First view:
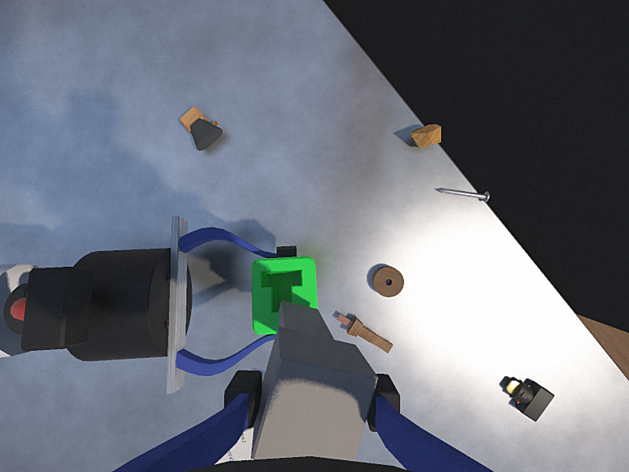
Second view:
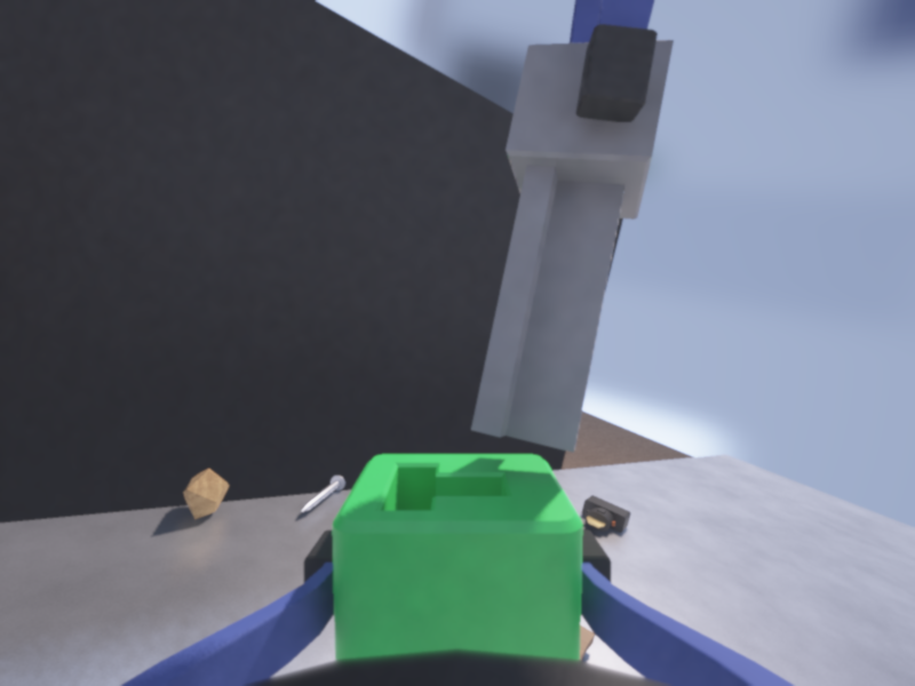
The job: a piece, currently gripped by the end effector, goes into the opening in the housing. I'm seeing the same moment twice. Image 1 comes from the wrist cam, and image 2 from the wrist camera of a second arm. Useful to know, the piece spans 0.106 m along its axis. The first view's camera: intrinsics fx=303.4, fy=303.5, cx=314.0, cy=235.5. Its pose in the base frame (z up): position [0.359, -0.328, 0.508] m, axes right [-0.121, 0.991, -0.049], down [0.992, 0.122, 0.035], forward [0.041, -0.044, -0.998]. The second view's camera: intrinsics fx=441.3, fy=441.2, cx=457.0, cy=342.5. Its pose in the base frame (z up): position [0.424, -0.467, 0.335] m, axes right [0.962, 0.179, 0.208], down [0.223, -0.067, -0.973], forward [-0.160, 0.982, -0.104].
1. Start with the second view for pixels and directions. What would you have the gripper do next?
Tilt the piece's tail end 12 degrees left and 9 degrees closer to the camera, pivoting on its tip. Twist it 18 degrees counterclockwise, as seen from its tail end. Shift the piece 21.5 mm left and 11.2 mm closer to the camera. Then push it straight in.
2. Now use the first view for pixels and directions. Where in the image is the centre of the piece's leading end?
(294, 322)
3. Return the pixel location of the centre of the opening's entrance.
(281, 291)
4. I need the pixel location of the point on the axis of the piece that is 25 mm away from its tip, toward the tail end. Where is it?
(297, 335)
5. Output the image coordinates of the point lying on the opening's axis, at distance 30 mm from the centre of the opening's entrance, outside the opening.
(275, 291)
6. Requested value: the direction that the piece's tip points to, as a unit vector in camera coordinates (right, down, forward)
[-0.13, -0.03, 0.99]
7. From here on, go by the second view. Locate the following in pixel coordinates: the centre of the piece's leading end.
(527, 438)
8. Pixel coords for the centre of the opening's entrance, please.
(447, 483)
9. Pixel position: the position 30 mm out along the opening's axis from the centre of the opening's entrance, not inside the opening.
(447, 368)
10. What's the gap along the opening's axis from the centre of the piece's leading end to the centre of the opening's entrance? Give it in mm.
9.0 mm
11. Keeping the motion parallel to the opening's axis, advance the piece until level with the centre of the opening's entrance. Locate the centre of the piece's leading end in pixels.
(526, 470)
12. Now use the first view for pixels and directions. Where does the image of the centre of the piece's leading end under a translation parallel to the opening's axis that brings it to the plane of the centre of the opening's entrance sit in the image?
(295, 321)
